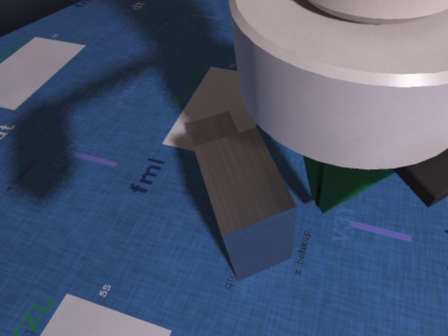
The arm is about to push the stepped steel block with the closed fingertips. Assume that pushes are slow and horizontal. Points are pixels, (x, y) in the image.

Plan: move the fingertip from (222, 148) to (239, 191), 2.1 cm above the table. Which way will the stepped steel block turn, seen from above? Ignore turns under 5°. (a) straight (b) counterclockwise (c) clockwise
a
